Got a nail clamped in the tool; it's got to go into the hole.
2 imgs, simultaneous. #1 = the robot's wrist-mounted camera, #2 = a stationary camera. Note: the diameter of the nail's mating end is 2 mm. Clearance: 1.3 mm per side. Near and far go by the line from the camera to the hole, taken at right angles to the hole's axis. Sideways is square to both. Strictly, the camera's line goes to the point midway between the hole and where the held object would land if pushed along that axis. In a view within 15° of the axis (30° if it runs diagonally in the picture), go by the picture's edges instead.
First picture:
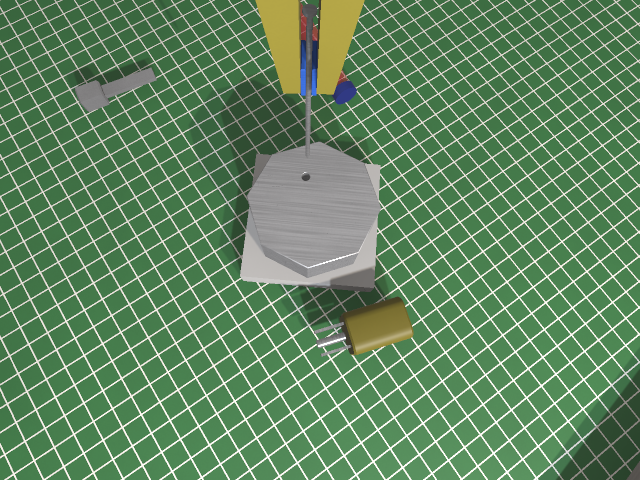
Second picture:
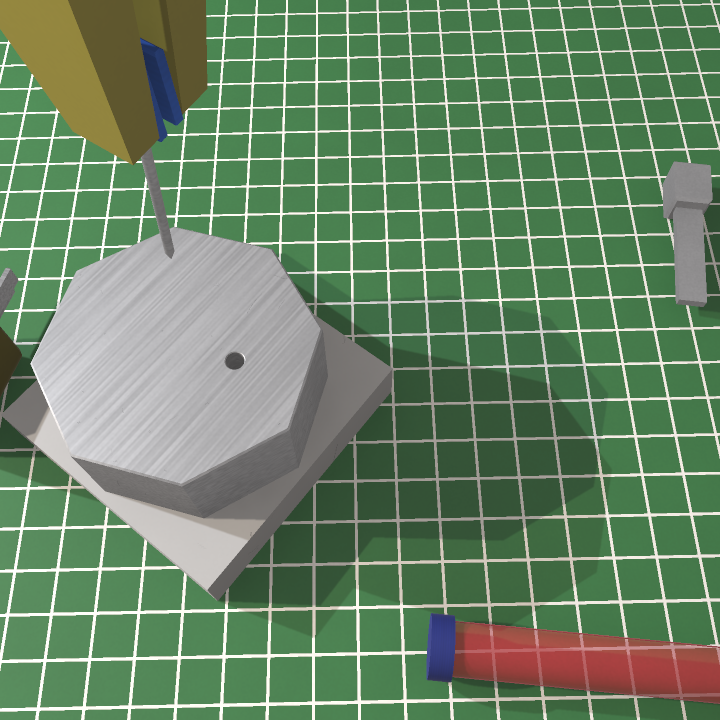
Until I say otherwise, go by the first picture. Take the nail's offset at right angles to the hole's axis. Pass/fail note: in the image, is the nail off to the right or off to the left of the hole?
Off to the right
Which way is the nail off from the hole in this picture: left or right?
right
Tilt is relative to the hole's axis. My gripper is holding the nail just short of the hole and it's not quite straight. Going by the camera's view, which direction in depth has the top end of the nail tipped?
Away from the camera
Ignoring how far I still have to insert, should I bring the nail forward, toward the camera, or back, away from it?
I should bring it back.
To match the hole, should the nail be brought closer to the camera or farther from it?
Farther
